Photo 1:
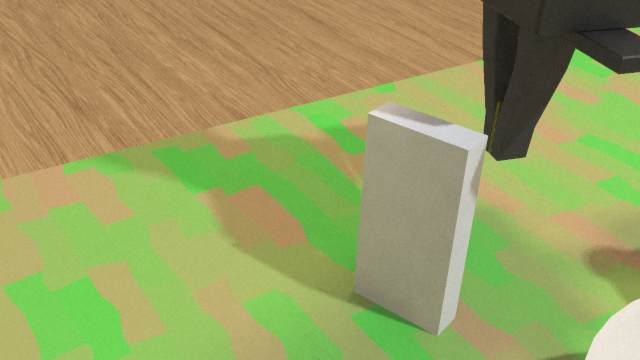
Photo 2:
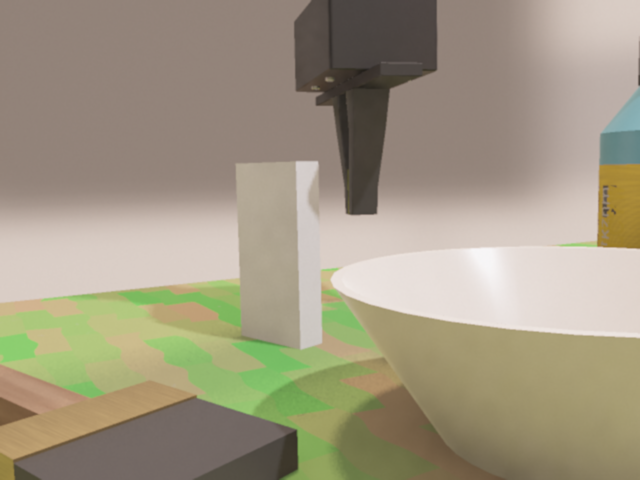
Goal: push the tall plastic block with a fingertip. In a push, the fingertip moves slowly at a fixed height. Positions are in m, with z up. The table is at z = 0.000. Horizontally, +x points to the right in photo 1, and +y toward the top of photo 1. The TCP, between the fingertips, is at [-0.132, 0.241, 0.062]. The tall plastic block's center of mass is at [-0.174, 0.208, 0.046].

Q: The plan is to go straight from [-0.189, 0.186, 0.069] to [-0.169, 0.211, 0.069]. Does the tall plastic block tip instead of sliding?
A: Yes.
